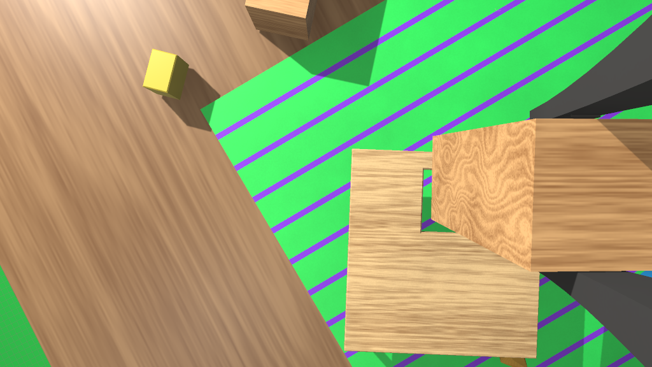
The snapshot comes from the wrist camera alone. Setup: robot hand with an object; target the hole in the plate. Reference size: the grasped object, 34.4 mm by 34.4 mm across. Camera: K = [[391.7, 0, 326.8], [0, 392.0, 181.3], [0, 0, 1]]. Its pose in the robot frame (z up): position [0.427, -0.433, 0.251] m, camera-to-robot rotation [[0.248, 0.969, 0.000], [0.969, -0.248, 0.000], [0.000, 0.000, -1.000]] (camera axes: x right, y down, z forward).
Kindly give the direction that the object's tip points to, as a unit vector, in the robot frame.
[-0.07, -0.02, -1.00]
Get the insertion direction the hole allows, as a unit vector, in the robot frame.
[0.00, 0.00, -1.00]
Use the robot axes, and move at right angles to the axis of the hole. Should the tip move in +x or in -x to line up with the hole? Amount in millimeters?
+x, 15.2 mm
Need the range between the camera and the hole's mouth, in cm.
23.1 cm
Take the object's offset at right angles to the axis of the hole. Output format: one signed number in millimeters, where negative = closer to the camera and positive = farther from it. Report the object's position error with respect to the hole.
-11.7
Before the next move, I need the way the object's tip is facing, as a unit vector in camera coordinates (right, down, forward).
[-0.04, -0.06, 1.00]
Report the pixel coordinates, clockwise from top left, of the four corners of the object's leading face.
[432, 136], [514, 136], [512, 218], [431, 219]
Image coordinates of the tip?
[472, 177]
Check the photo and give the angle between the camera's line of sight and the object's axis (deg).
22.7°
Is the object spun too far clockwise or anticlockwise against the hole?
anticlockwise
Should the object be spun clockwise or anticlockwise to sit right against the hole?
clockwise
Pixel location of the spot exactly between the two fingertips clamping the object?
[540, 188]
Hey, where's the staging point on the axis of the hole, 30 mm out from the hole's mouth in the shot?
[474, 205]
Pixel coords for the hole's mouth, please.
[454, 201]
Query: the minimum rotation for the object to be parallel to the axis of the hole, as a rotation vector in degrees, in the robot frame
[1, -4, 0]
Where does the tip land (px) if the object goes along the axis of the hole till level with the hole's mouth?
[435, 178]
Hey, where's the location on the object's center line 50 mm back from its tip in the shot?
[543, 187]
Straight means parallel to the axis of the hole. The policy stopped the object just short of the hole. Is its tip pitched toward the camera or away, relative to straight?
Its tip is pitched toward the camera.
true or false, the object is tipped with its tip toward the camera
true
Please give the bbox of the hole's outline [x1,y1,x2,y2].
[421, 169, 486, 234]
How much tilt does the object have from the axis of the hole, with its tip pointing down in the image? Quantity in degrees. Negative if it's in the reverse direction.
-3.5
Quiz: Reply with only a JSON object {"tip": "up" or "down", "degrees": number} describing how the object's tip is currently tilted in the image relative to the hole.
{"tip": "up", "degrees": 3.5}
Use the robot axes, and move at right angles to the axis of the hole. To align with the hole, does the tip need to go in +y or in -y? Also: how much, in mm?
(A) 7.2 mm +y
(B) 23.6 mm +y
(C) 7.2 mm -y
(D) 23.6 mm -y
A
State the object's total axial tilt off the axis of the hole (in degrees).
4.3°
